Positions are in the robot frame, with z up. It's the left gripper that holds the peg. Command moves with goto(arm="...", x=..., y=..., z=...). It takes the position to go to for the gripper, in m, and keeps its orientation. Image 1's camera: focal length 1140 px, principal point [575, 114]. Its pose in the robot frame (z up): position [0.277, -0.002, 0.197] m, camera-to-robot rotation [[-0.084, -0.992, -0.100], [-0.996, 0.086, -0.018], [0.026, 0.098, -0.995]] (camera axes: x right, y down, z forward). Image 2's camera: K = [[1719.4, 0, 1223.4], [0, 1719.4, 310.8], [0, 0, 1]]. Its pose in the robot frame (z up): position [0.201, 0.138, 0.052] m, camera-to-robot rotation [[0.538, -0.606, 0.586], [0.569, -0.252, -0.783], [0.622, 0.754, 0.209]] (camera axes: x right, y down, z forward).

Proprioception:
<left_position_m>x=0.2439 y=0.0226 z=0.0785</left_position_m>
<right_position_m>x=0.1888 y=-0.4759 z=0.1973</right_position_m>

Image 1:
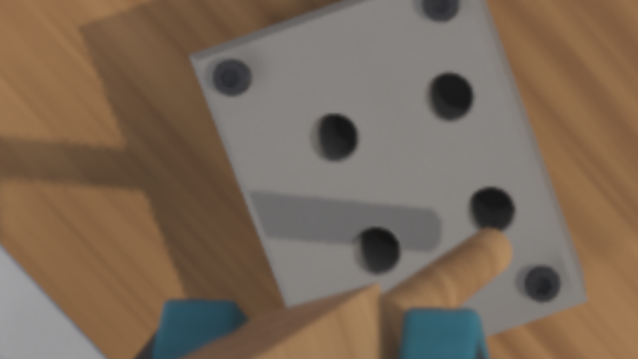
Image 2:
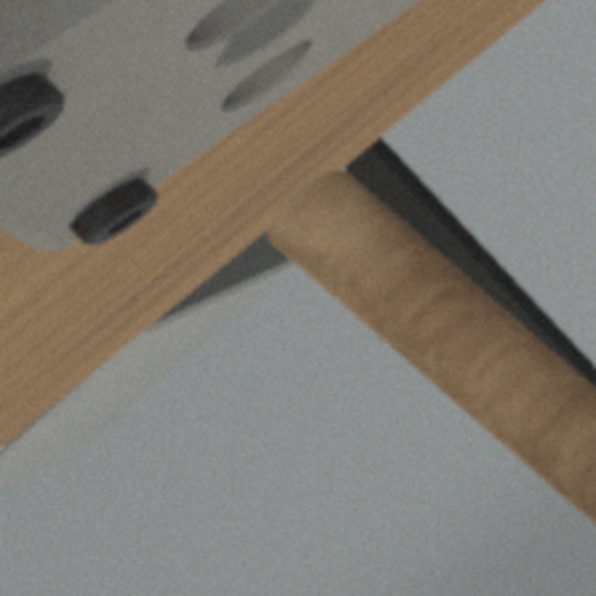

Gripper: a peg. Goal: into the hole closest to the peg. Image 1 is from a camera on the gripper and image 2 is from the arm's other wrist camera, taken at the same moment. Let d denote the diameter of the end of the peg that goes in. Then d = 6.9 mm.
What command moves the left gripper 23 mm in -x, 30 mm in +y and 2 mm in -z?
goto(arm="left", x=0.2209, y=0.0526, z=0.0765)
